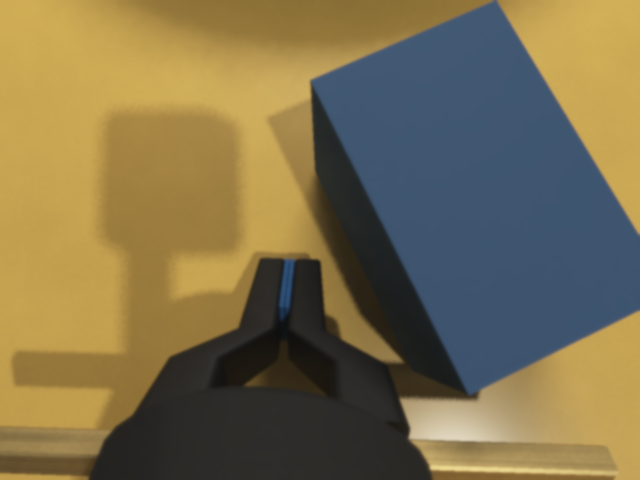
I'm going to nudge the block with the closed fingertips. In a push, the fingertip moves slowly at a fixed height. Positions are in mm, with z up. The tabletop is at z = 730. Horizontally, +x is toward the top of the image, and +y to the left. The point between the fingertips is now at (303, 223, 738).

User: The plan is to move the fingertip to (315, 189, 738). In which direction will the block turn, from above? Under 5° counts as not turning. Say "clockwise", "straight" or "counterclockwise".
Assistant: straight
